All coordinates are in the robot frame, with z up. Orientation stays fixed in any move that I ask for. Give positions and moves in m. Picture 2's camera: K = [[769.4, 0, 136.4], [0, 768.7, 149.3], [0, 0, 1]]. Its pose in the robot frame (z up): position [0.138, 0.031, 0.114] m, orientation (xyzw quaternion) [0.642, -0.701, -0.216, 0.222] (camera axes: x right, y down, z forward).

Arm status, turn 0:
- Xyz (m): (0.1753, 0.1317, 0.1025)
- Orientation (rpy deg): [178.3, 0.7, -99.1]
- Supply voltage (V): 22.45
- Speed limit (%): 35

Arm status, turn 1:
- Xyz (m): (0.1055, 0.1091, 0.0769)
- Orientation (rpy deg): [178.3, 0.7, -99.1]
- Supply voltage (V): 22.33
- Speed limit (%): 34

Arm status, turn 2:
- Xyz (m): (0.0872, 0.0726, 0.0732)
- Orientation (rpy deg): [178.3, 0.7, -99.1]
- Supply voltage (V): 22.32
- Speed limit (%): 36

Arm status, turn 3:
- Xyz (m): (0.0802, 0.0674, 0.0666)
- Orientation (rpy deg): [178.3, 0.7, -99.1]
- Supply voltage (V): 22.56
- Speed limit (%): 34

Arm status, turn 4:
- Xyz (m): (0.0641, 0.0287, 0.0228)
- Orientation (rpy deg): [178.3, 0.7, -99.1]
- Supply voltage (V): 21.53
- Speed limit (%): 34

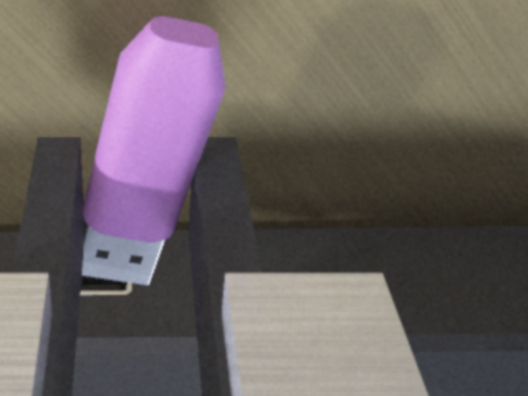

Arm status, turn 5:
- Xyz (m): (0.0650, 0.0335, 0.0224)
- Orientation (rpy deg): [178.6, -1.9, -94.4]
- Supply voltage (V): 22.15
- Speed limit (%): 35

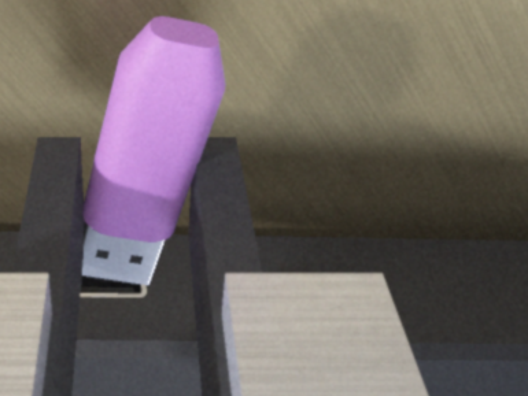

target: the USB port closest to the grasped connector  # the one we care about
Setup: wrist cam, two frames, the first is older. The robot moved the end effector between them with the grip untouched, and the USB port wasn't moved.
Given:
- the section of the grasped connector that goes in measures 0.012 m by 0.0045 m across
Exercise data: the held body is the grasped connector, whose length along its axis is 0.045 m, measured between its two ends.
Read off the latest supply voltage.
22.15 V
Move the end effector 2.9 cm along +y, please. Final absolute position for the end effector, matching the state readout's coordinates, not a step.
(0.0650, 0.0625, 0.0224)
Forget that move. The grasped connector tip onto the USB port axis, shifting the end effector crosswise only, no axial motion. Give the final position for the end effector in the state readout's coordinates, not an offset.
(0.0651, 0.0341, 0.0148)
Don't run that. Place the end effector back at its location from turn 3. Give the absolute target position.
(0.0802, 0.0674, 0.0666)
